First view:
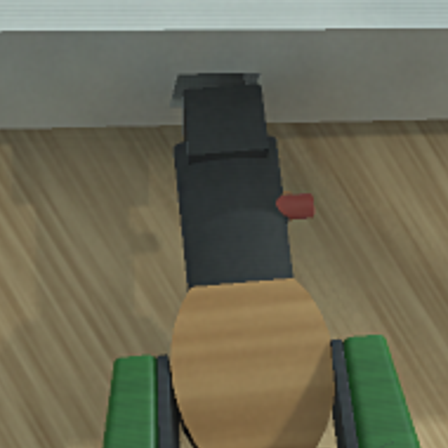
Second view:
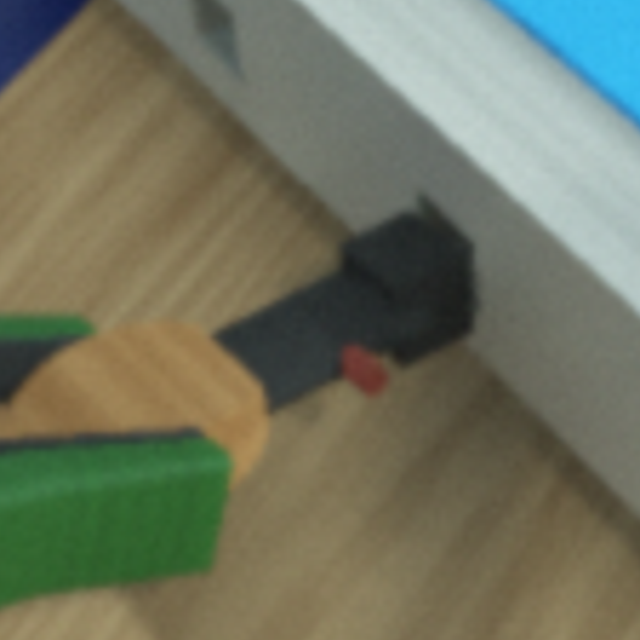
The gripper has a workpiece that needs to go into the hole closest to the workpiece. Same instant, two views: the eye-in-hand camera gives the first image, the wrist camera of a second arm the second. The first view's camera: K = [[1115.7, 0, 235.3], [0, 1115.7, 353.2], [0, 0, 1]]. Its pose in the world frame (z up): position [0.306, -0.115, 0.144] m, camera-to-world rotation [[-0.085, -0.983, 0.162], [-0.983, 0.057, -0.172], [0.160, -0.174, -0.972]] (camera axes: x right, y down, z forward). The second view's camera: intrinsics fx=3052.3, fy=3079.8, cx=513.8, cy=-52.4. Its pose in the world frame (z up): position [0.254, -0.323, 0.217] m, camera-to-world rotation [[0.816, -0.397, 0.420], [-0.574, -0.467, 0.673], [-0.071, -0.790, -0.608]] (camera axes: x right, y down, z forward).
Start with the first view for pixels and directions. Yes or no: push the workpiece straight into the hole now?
No. Swing the workpiece's rear end 2 degrees further from the camera, pivoting on its tip. Twist it 6 degrees clockwise, as seen from its rear end. Move the workpiece 0.6 mm to the left and 1.2 mm nearer to the camera. Then push it straight in.
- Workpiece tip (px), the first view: x=220, y=102
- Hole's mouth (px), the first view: x=213, y=90
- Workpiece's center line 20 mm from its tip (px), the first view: x=238, y=260
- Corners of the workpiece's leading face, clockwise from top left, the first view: x=184, y=89, x=258, y=83, x=253, y=114, x=183, y=120
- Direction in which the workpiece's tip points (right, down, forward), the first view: [-0.11, -0.97, 0.20]
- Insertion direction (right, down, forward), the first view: [-0.09, -0.98, 0.16]
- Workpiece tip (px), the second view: x=443, y=269
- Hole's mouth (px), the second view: x=447, y=250
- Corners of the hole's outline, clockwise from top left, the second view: x=414, y=185, x=472, y=240, x=480, y=316, x=423, y=260
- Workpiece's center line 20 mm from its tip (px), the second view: x=264, y=360
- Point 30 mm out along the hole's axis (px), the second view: x=174, y=397
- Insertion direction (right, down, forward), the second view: [0.82, -0.40, 0.42]
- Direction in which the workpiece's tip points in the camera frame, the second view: [0.81, -0.37, 0.46]
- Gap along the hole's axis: 1.1 mm
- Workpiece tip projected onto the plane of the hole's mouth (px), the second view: x=453, y=263
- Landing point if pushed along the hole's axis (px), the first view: x=219, y=93
